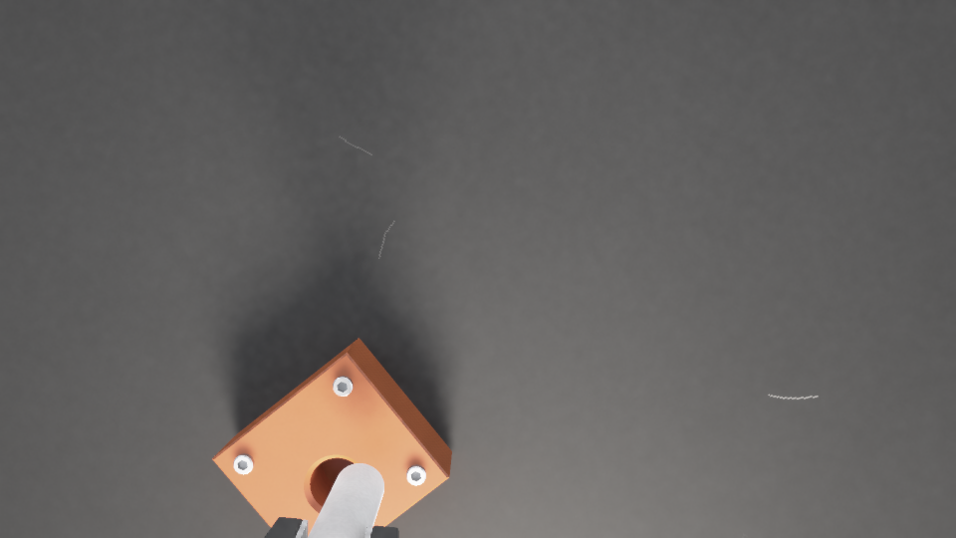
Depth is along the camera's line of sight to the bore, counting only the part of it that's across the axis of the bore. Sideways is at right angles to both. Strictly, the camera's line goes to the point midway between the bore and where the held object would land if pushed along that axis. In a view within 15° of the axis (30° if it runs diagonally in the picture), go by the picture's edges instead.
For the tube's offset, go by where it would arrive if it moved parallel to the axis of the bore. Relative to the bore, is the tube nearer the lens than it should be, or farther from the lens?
Nearer
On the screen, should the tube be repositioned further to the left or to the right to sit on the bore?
It should be repositioned further to the left.
